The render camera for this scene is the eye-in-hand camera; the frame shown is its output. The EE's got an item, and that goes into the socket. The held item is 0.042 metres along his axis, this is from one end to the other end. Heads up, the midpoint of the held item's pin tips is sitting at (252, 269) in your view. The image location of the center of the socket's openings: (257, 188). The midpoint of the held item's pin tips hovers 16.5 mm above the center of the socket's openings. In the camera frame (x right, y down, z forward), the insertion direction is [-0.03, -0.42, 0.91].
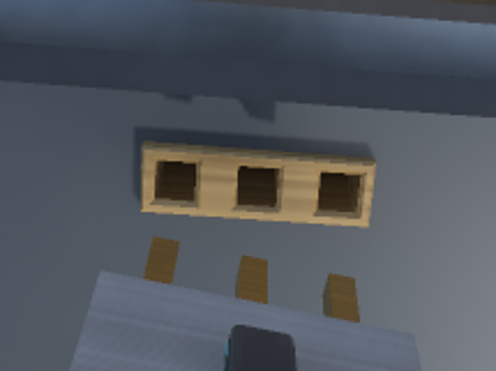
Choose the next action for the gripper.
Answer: Tilt the item's back end 6° toward the viewer, pivoting on its tip. Turn it 9° anticlockwise, as seen from its back end. Move the item 6.0 mm toward the viewer. Then push it straight in.
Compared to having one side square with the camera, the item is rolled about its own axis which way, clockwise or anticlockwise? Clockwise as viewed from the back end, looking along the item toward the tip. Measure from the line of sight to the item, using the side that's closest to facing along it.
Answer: Clockwise
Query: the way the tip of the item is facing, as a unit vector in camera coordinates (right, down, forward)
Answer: [-0.01, -0.51, 0.86]
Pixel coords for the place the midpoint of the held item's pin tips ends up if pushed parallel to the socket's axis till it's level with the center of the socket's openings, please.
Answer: (252, 226)
